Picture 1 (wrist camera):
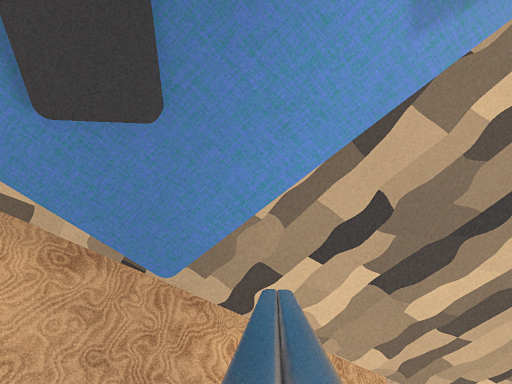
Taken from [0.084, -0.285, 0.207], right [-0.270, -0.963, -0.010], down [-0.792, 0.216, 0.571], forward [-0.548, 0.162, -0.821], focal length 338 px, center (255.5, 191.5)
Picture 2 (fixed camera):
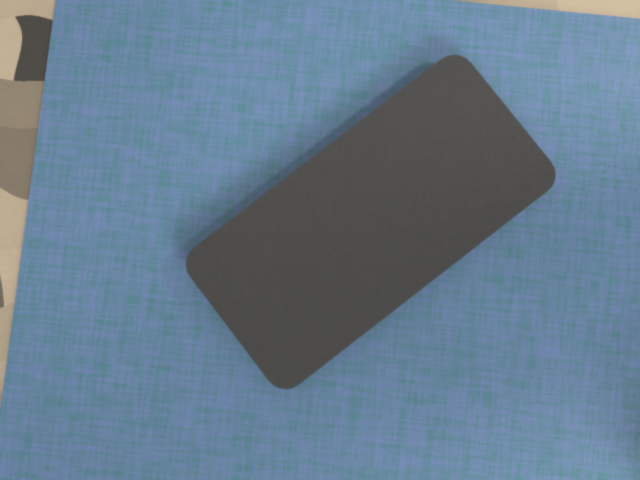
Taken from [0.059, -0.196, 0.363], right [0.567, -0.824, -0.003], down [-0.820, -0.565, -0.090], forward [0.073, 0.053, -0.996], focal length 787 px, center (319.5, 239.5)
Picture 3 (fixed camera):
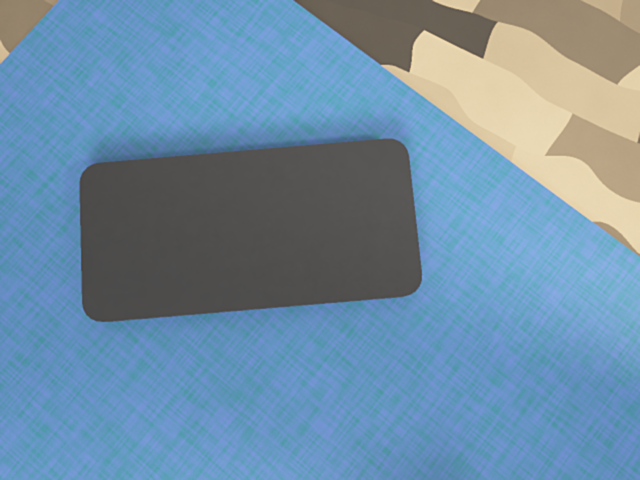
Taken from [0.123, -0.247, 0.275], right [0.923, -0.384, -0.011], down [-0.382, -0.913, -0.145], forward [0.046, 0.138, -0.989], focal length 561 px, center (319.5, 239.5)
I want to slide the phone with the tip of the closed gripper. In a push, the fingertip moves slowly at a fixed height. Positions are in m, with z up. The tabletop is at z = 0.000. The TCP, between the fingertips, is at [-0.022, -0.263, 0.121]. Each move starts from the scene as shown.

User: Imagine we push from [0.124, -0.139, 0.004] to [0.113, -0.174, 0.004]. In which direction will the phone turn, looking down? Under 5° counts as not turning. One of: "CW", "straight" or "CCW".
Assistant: straight

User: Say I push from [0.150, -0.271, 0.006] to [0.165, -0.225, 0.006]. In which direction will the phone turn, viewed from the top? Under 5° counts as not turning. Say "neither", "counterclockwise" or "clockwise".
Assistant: counterclockwise

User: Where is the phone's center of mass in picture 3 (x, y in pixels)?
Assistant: [249, 229]

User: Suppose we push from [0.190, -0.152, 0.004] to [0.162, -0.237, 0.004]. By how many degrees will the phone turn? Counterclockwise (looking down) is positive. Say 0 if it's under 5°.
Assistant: -35

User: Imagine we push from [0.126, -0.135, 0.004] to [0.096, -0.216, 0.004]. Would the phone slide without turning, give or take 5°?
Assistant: Yes

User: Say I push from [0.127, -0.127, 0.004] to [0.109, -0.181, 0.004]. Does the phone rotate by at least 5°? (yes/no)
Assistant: no

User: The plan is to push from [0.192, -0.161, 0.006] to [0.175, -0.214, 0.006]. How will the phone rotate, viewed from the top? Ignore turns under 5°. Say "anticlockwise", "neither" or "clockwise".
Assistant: clockwise

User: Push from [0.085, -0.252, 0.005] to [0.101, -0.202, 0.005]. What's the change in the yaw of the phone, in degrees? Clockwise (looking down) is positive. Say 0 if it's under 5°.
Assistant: 0

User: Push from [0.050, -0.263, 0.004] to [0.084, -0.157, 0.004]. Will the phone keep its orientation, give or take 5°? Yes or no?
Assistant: No
